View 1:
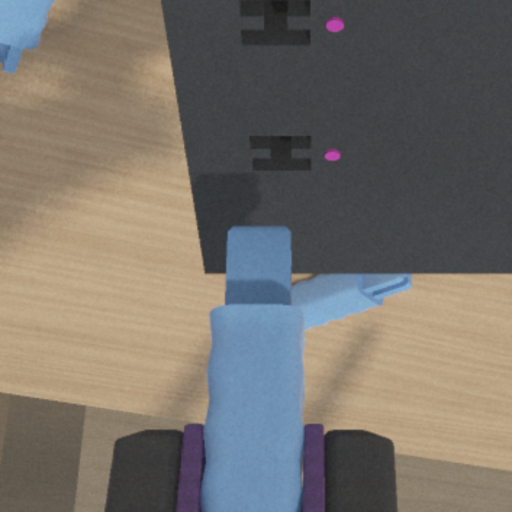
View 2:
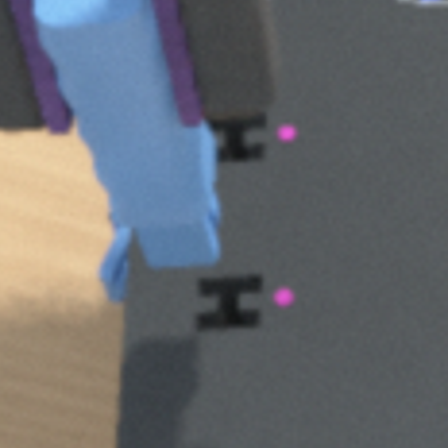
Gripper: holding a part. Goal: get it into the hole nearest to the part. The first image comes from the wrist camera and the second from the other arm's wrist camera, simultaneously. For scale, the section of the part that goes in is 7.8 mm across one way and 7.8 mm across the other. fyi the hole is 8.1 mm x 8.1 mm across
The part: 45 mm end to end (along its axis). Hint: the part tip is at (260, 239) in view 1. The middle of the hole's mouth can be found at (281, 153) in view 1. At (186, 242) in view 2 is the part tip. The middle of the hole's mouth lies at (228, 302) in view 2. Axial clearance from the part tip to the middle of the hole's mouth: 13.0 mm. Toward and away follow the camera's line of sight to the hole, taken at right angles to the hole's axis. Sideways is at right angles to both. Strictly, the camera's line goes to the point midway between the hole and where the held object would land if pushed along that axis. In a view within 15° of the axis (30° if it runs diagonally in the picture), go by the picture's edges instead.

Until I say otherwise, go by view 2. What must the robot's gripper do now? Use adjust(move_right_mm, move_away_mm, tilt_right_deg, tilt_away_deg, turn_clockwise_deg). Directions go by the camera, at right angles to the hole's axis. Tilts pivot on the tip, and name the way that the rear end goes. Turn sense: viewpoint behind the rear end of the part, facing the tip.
adjust(2.4, -0.2, 0, 2, 0)

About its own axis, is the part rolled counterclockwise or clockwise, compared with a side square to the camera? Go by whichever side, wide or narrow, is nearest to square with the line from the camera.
clockwise
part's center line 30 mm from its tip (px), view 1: (254, 468)
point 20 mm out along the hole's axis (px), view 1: (278, 286)
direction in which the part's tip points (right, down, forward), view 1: [0.00, -0.86, 0.52]
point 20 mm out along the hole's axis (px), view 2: (194, 200)
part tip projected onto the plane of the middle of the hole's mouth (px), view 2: (208, 307)
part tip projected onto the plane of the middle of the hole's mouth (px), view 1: (263, 155)
